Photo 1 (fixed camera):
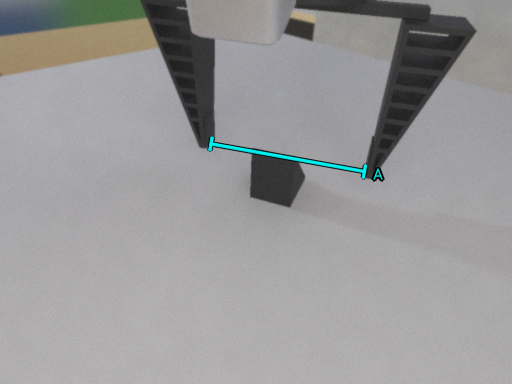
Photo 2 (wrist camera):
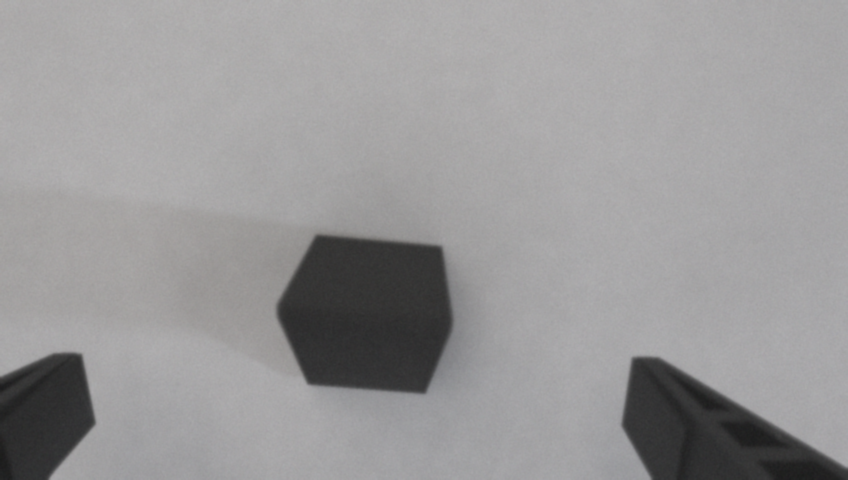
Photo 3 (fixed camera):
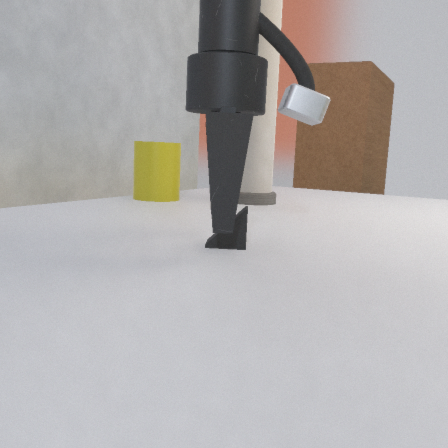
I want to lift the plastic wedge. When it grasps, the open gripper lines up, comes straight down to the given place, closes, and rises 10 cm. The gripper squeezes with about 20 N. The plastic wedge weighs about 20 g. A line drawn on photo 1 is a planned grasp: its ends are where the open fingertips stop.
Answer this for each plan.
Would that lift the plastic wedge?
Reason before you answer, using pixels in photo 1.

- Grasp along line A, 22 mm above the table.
Open fingertips: [211, 143] and [364, 171]
Way in: clear.
The fingers overlap it by 2 mm from their tips.
They meet a corner or a slope.
That's too steep for friction to hold.
Answer: No
